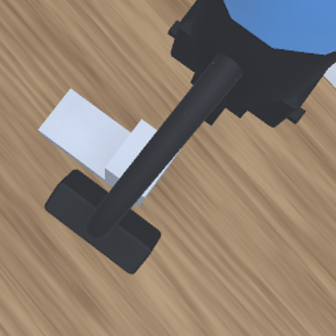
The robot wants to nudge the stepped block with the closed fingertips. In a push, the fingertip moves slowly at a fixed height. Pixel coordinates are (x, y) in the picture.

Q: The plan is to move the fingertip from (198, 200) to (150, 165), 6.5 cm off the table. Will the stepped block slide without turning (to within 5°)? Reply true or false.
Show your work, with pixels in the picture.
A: In the picture, it goes mostly left.
The center of mass is at (123, 157). Projected to the push's height, it's at (125, 147).
The push's line passes through the center of mass.
Pushing left, through the center of mass, slides it with almost no turn.
Answer: true
